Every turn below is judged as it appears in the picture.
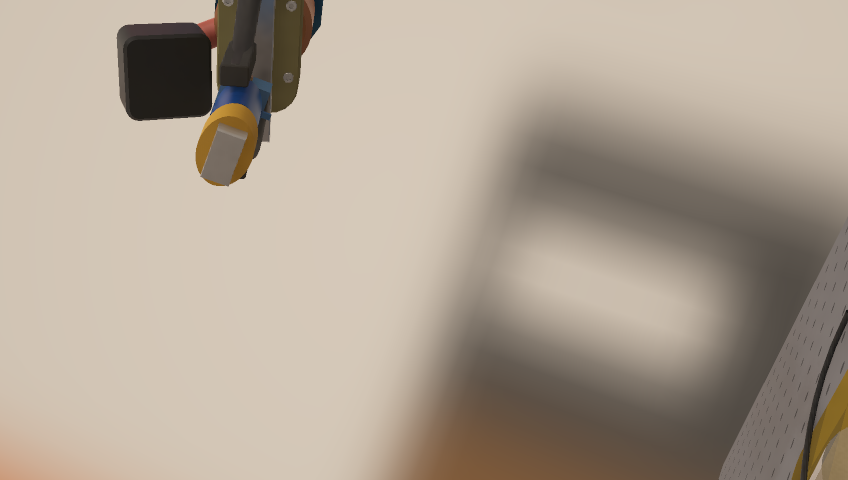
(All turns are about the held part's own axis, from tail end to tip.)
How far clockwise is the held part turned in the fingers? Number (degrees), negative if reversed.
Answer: 17

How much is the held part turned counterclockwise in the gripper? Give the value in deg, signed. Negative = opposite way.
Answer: -17
